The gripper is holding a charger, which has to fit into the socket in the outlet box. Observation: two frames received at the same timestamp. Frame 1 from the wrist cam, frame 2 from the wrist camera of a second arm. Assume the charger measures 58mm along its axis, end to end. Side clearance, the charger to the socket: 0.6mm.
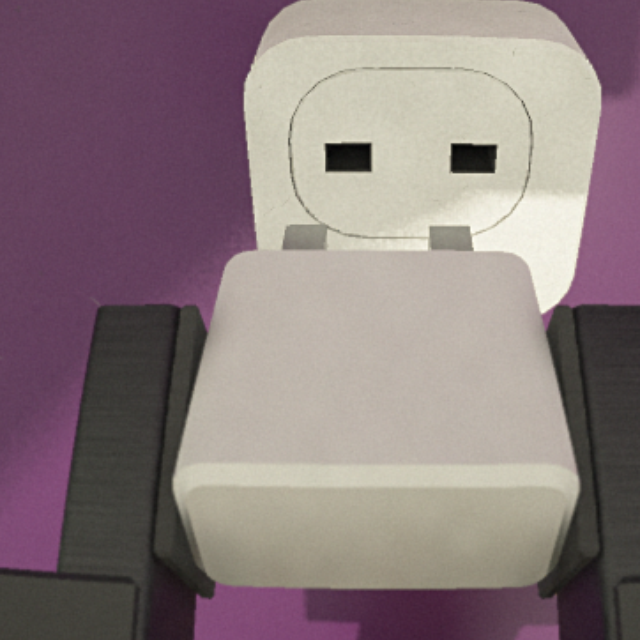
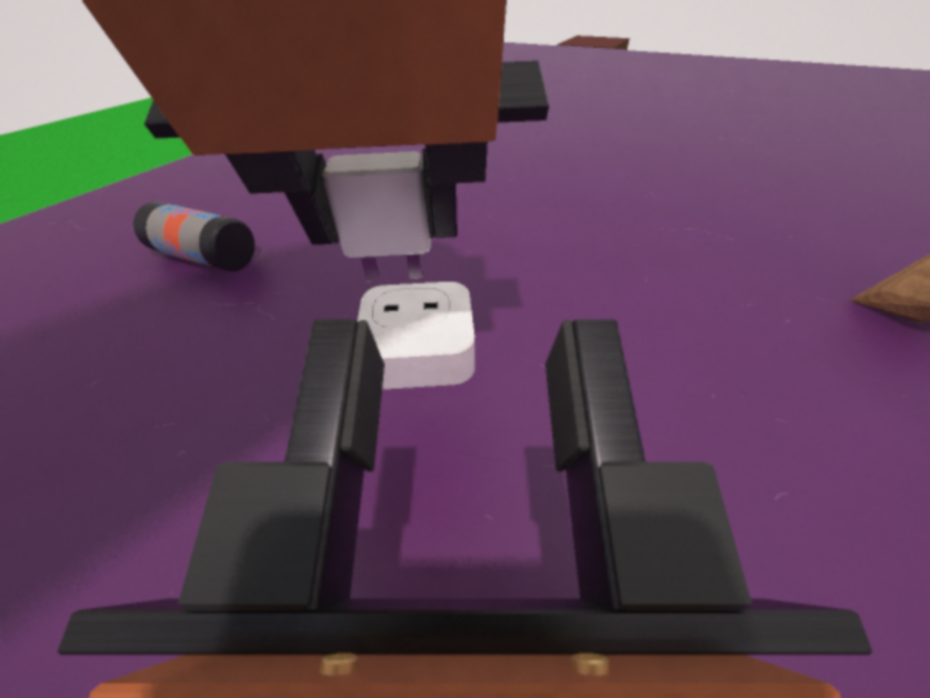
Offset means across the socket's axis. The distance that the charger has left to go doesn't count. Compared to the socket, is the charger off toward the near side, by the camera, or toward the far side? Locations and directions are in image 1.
Toward the far side, 2 mm.
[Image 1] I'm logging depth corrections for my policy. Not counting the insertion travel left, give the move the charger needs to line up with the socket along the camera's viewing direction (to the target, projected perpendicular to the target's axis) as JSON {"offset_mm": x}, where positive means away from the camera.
{"offset_mm": -2}
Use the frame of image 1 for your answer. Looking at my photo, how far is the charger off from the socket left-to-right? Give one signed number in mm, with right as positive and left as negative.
-6 mm
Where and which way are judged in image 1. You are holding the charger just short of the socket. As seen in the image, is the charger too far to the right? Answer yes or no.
No
